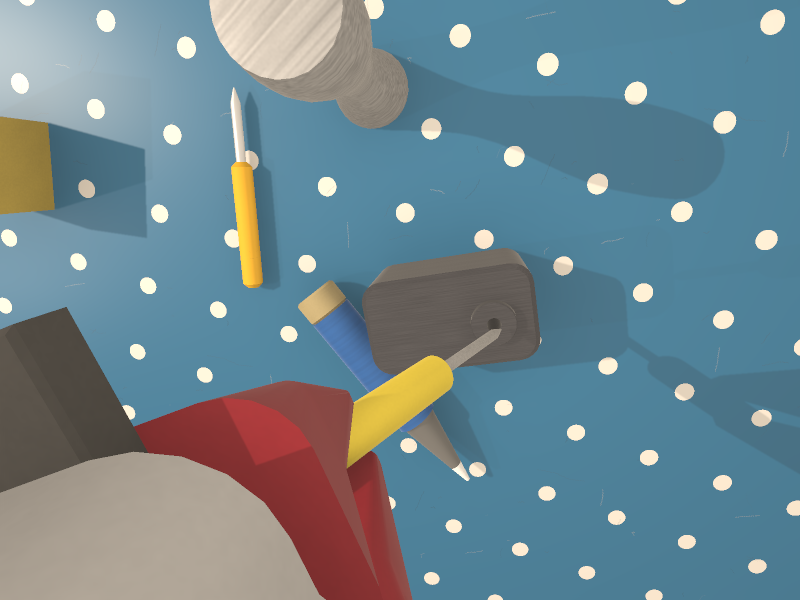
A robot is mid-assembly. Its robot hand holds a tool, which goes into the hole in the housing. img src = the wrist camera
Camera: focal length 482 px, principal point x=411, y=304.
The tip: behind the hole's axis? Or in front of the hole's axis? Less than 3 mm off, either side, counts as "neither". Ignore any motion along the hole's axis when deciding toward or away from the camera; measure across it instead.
neither

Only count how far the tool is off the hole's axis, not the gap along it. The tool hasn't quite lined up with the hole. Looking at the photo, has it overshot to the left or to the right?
It has overshot to the right.

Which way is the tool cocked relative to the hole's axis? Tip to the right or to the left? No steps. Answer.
Right

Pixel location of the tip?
x=500, y=329

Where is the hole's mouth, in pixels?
x=494, y=324

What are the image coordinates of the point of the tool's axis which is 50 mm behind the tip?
x=417, y=387

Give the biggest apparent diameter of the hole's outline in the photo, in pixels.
14 px

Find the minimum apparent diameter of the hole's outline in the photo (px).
13 px

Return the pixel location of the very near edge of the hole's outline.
x=492, y=318

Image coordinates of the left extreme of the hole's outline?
x=487, y=326

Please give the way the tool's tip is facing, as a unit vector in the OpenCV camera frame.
[0.59, -0.27, 0.76]

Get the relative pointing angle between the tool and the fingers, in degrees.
36°

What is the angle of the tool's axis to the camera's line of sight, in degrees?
33°

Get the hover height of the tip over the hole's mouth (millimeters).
3.0 mm

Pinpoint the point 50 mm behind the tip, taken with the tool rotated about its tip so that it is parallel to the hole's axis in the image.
x=514, y=391

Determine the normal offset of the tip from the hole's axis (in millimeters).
2.3 mm
